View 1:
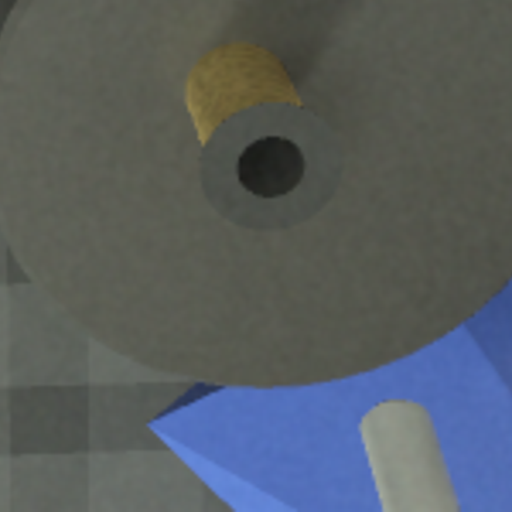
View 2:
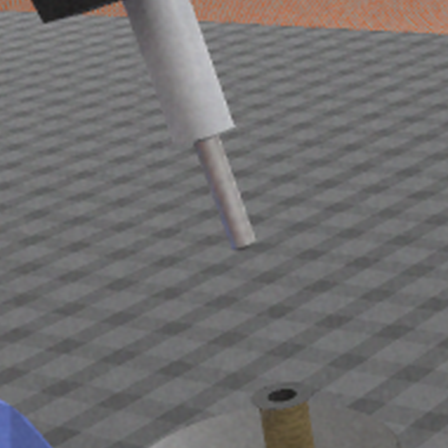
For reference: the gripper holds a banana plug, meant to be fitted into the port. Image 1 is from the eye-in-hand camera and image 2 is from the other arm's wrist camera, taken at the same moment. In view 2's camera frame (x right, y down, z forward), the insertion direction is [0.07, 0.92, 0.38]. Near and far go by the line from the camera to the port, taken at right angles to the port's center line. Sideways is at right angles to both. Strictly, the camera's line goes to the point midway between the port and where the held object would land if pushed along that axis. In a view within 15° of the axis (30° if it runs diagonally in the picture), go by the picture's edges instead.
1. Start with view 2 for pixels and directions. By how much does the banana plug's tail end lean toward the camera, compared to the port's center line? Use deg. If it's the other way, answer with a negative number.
-11
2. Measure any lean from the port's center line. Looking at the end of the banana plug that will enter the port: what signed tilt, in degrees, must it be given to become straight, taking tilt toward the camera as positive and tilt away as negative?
-11°
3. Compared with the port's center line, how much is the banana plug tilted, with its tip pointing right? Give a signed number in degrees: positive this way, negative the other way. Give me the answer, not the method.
10
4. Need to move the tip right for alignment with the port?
yes
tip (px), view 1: (393, 415)
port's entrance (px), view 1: (270, 166)
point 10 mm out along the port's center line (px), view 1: (305, 245)
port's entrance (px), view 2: (282, 395)
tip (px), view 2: (244, 248)
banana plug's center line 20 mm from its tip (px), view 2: (199, 123)
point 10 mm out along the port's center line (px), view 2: (273, 338)
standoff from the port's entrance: 25.5 mm
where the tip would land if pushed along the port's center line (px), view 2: (269, 397)
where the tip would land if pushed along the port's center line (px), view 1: (290, 185)
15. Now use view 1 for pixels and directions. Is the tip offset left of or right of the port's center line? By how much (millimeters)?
0.7 mm right
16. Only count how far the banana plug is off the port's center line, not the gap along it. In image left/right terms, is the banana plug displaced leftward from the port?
No
